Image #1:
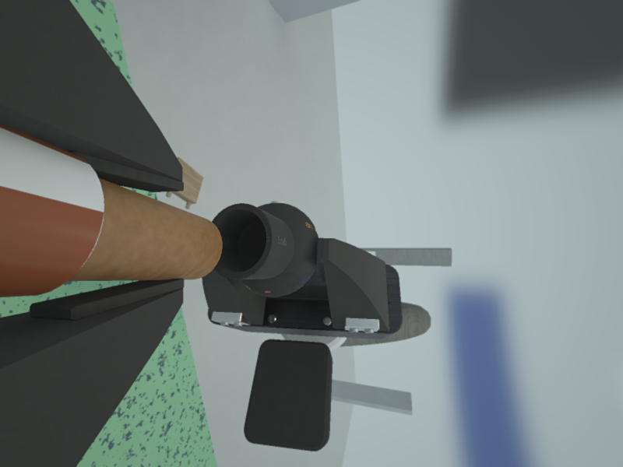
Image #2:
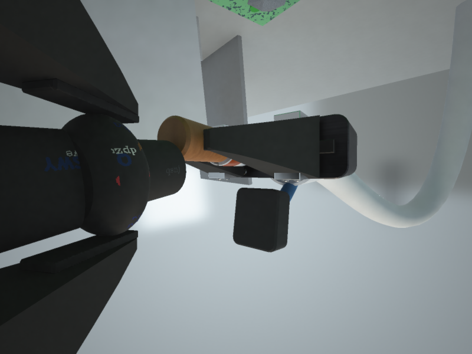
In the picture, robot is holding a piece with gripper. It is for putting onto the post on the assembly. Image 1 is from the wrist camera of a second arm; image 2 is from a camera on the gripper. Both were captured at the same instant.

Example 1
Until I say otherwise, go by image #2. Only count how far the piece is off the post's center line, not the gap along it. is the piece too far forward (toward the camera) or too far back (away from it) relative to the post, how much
too far back, 1.1 mm
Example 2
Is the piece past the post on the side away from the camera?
Yes
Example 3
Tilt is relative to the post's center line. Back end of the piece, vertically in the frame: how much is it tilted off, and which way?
5°, down
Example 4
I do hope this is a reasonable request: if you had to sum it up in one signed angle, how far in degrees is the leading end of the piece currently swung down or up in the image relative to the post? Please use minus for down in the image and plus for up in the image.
+5°
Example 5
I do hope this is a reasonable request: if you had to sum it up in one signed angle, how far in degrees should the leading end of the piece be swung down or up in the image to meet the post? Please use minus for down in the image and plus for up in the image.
-5°
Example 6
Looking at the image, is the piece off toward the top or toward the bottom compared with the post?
It's off toward the bottom of the image.
